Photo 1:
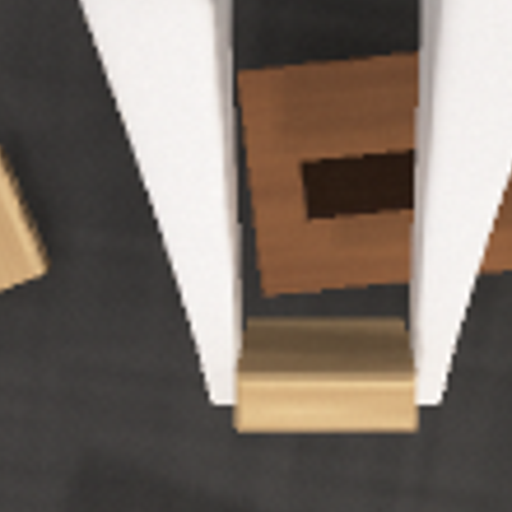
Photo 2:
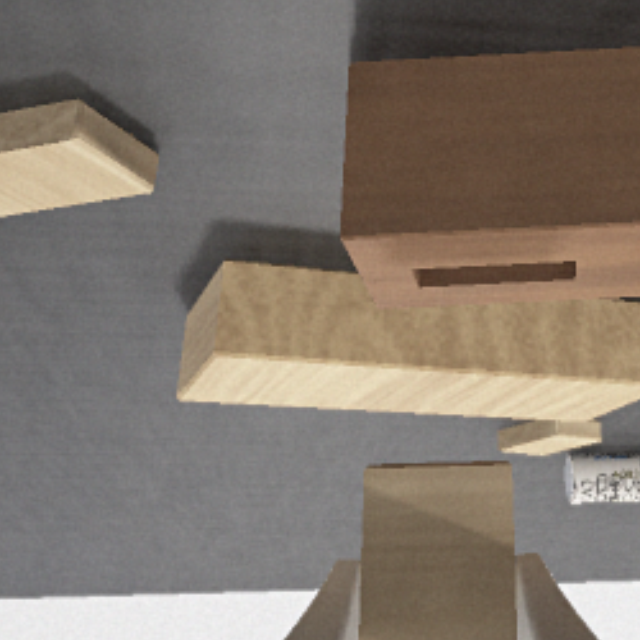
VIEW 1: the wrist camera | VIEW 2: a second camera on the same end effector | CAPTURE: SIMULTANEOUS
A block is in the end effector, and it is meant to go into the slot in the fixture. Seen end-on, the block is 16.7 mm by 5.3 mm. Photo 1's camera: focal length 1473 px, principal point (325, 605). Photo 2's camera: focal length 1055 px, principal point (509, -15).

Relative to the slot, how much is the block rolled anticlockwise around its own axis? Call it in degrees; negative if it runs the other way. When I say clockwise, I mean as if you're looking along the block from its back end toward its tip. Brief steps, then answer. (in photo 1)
Across its tip, its midline runs from (253, 342) to (397, 342)
Matched to the slot, that would run from (254, 349) to (397, 334)
So it's rolled about 6° clockwise
Answer: -6
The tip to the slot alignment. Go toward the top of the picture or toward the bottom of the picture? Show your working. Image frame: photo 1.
Tip at (325, 342), slot at (379, 183)
Gap along the axis ≈ 17.1 mm
Pushed straight in, it lands at (325, 319)
Its miss has a component of 136.8 px toward the bottom of the picture
Scale that way ≈ 8.67 px/mm
Offset = 136.8 / 8.67 = 15.8 mm
Answer: Up
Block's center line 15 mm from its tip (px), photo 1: (325, 374)
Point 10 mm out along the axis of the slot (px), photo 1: (383, 188)
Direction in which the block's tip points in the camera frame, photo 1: [0.00, -0.38, 0.92]
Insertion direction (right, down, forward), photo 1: [0.00, -0.32, 0.95]
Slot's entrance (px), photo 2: (495, 274)
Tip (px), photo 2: (438, 464)
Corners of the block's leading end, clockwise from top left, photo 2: (369, 464), (507, 460), (505, 464), (371, 467)
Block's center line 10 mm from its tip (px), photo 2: (438, 562)
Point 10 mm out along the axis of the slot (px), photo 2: (497, 366)
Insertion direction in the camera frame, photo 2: [-0.04, -0.84, 0.54]
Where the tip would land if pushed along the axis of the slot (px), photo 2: (438, 315)
